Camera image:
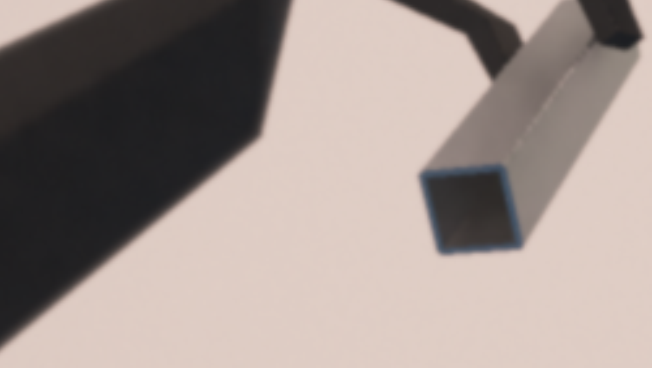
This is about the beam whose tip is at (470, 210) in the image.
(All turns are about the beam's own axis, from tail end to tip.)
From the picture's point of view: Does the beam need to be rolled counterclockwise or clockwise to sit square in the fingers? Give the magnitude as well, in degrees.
counterclockwise, 29 degrees
